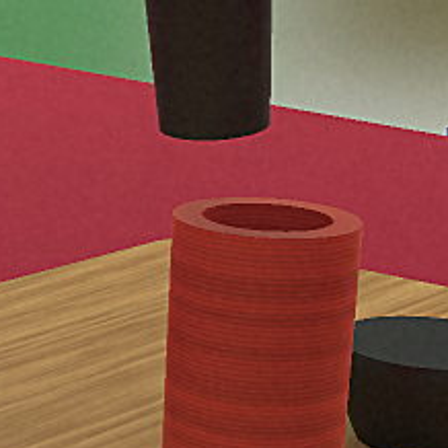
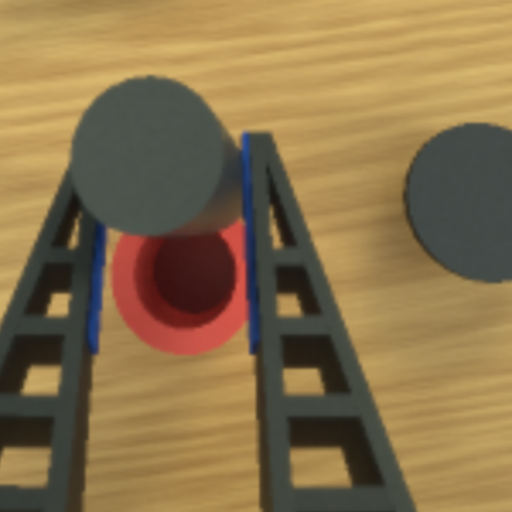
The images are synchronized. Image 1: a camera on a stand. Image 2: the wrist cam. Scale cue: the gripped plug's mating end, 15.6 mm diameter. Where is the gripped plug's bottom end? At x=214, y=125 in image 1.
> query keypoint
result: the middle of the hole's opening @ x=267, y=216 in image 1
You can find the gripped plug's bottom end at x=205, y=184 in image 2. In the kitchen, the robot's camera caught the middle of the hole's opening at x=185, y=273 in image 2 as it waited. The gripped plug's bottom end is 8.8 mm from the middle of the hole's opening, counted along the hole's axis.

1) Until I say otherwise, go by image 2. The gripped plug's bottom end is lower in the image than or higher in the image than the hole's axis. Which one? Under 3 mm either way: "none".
higher

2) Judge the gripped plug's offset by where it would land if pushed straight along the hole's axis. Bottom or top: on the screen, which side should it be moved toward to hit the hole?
bottom

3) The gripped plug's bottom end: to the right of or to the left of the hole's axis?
right

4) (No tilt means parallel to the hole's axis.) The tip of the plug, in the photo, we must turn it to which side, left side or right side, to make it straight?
left

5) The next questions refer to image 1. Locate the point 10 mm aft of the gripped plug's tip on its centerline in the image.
x=210, y=43

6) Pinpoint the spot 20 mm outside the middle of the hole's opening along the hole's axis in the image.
x=279, y=45

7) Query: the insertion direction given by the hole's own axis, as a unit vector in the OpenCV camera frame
[-0.05, 0.93, 0.36]

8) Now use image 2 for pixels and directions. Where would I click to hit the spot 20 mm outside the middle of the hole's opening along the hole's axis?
x=178, y=276

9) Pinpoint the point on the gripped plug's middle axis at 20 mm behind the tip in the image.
x=178, y=170

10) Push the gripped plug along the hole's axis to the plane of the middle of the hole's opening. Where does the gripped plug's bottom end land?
x=206, y=189

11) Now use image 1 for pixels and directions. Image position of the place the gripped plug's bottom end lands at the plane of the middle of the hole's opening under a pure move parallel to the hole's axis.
x=210, y=196
